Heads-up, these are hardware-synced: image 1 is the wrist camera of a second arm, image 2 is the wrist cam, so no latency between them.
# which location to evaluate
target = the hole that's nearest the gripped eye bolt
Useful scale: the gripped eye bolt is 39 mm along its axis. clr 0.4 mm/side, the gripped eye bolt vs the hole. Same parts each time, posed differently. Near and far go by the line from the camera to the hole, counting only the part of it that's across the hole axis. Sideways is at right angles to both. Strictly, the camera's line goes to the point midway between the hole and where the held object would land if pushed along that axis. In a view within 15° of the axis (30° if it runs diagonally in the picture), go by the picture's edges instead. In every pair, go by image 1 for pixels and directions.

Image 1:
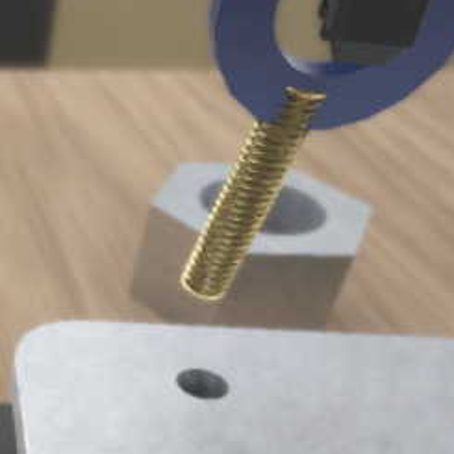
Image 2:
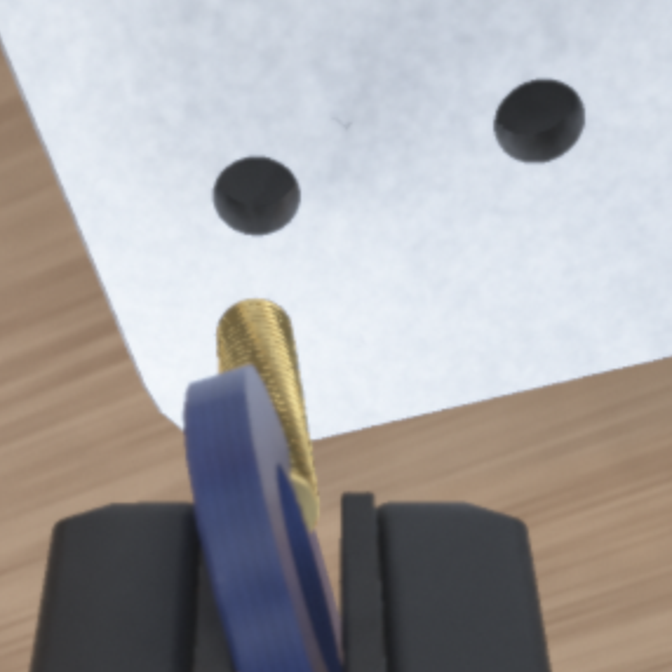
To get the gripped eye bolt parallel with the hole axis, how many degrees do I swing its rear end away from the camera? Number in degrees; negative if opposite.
2
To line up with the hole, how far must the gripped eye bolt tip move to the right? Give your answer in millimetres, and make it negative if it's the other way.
3
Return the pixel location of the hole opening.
(202, 383)
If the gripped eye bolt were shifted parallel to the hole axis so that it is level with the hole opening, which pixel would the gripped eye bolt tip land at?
(174, 377)

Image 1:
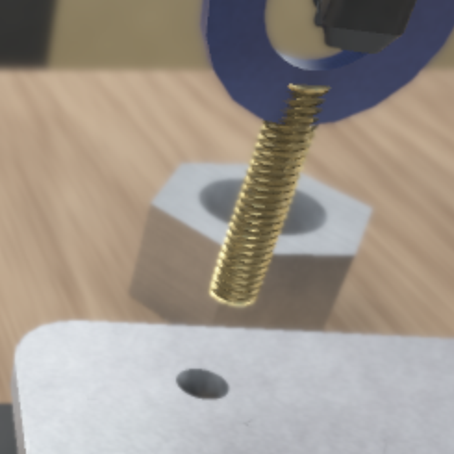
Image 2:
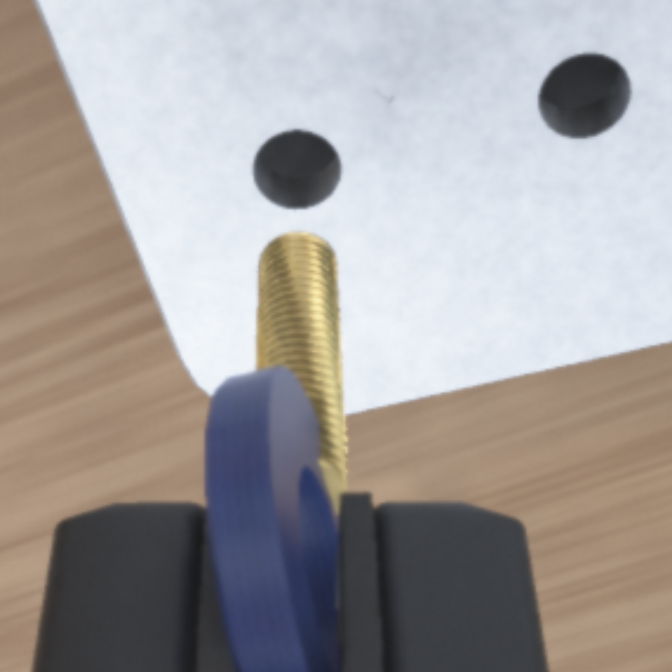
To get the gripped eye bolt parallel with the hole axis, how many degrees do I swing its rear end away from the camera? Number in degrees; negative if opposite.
0
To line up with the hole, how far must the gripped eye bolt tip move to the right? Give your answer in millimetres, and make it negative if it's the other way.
0
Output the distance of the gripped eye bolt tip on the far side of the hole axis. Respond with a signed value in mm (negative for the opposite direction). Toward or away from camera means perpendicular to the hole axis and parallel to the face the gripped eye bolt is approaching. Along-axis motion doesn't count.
0
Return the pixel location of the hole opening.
(202, 383)
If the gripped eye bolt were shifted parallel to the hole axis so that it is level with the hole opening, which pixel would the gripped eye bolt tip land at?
(202, 383)
